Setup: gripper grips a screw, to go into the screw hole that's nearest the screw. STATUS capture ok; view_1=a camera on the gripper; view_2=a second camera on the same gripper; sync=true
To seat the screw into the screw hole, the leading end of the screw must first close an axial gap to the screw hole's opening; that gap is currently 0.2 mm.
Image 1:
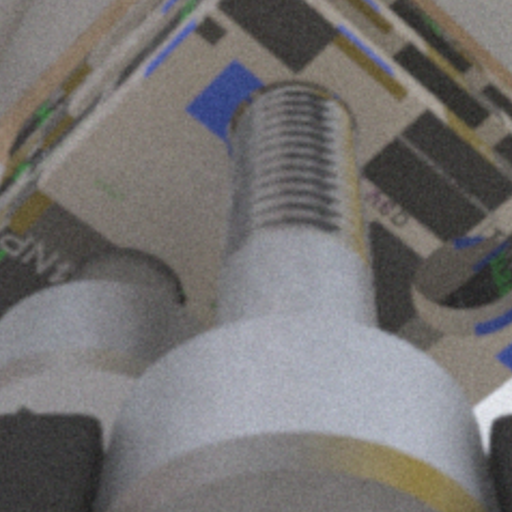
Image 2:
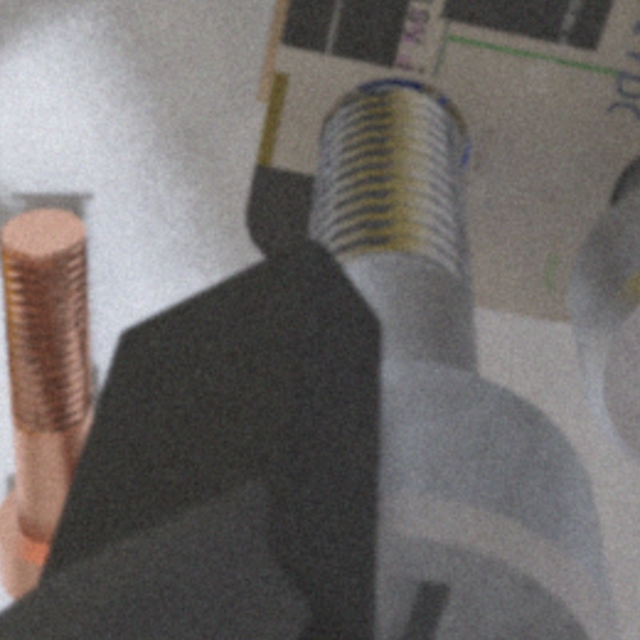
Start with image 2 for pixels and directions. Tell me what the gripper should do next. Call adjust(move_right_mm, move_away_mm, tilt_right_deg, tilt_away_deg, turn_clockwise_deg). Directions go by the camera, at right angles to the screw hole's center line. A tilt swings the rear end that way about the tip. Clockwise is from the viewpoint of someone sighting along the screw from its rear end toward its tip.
adjust(0.6, 0.3, 0, 0, 0)

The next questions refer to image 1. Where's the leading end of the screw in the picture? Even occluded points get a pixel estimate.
(296, 138)

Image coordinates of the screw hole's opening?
(292, 139)

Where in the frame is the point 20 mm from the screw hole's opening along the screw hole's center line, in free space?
(293, 207)

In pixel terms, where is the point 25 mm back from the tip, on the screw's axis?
(296, 225)

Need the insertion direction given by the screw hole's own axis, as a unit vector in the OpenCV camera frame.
[-0.01, -0.43, 0.90]

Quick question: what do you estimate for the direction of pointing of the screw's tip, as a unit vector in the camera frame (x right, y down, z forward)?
[0.00, -0.43, 0.90]

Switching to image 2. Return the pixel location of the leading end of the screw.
(390, 144)

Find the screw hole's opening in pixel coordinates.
(394, 145)

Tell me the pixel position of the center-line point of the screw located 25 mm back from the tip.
(388, 246)

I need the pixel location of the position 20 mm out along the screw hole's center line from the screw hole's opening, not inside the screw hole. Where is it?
(392, 223)

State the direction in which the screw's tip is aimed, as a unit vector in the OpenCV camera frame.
[0.00, -0.43, 0.90]

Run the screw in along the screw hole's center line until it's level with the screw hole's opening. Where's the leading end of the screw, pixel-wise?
(390, 144)

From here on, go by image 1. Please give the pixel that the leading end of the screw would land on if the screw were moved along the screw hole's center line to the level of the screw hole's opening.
(296, 137)

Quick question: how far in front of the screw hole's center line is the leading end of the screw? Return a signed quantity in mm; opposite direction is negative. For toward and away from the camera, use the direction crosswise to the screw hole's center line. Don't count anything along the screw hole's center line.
+0.3
